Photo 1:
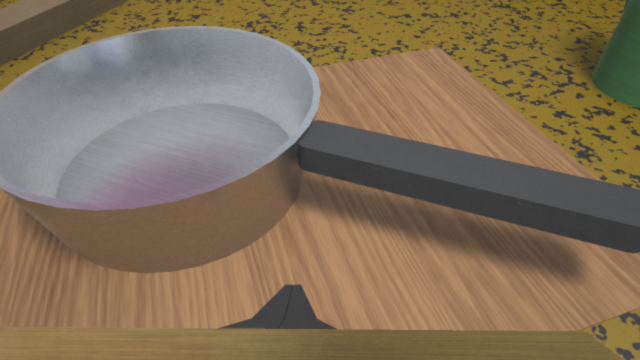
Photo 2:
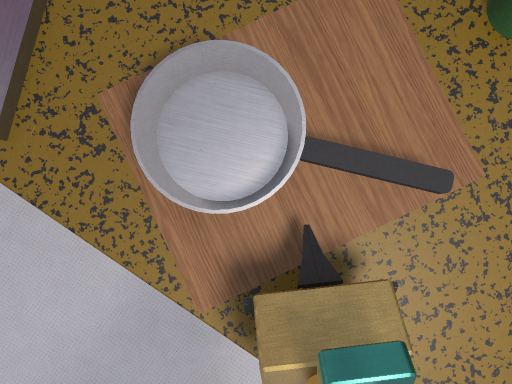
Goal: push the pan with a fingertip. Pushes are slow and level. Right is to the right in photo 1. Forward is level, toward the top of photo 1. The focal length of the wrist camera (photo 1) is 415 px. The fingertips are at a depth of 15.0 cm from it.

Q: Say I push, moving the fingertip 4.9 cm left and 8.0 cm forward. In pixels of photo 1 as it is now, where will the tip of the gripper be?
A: (202, 154)

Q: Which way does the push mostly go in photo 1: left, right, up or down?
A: up

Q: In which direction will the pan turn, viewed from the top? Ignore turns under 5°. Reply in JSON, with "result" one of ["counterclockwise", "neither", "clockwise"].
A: {"result": "neither"}

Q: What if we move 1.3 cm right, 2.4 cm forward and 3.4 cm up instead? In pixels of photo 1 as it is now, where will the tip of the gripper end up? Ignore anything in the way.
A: (329, 184)

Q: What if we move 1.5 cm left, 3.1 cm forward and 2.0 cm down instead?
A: (264, 260)

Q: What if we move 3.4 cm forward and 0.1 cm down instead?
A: (297, 226)

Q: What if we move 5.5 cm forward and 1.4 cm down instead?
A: (300, 211)

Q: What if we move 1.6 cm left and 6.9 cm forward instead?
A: (266, 169)

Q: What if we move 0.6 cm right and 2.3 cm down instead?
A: (311, 327)

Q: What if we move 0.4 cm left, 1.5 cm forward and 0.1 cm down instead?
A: (286, 264)
